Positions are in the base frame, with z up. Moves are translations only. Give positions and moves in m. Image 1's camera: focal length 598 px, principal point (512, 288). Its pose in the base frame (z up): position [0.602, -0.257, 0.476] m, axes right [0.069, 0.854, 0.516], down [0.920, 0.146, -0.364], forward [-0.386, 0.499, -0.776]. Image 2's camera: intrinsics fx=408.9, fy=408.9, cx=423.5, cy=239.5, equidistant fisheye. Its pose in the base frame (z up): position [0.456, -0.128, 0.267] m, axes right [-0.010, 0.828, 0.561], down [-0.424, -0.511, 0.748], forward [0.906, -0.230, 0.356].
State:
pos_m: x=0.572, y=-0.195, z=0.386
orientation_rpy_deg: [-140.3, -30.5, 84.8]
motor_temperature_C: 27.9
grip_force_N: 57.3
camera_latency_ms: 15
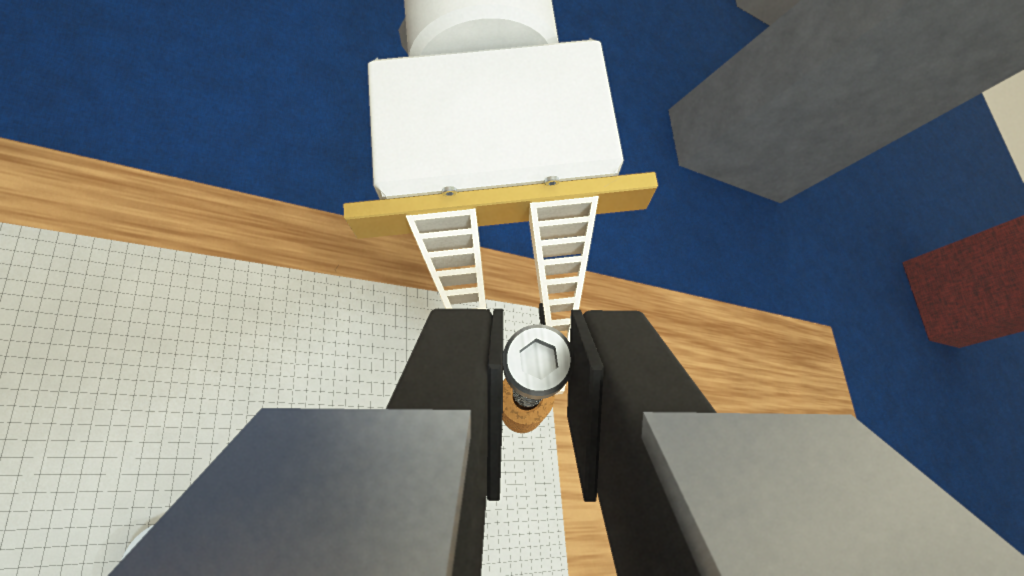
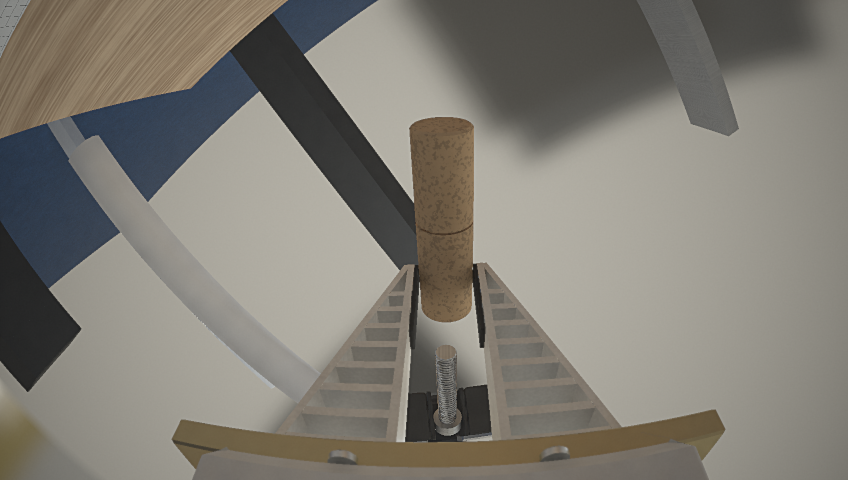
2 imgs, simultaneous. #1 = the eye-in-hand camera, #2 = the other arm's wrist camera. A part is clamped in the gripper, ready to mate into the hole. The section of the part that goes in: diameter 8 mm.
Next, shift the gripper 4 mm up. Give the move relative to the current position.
x=0.000, y=0.000, z=0.004
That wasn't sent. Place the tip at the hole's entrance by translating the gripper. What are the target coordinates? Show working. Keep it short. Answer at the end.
Now at x=0.572, y=-0.195, z=0.386
Move by x=-0.004, y=0.012, z=-0.020
x: 0.572 - 0.004 = 0.568
y: -0.195 + 0.012 = -0.183
z: 0.386 - 0.020 = 0.366
Answer: x=0.568, y=-0.183, z=0.366
